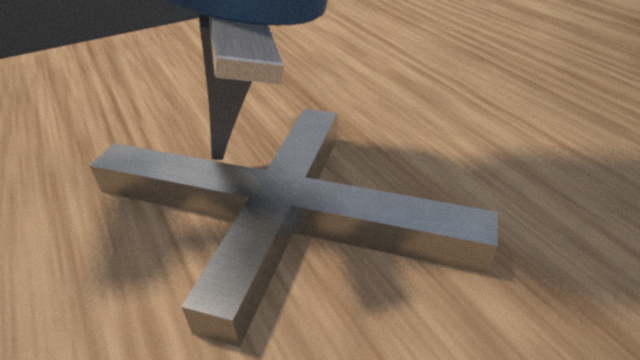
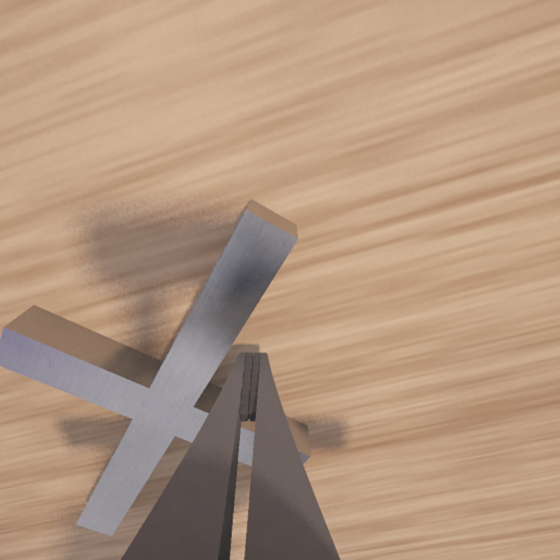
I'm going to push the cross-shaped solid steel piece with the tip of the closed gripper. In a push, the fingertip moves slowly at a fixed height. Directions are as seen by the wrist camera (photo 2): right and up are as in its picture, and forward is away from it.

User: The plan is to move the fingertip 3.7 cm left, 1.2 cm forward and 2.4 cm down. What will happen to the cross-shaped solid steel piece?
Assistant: It slides along with almost no turn.

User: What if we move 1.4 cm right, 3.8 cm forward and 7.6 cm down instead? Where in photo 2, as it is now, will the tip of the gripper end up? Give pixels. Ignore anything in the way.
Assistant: [289, 505]

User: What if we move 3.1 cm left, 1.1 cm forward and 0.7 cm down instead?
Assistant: [173, 367]

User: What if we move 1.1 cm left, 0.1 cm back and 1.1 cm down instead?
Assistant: [220, 388]

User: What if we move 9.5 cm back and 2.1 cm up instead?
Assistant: [161, 347]
